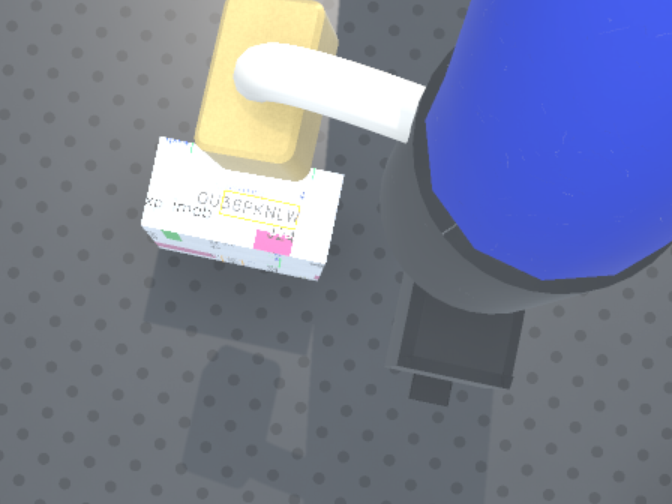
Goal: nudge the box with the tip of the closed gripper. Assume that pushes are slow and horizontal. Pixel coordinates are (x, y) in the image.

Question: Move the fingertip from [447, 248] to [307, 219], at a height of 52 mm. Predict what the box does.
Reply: It slides along with almost no turn.
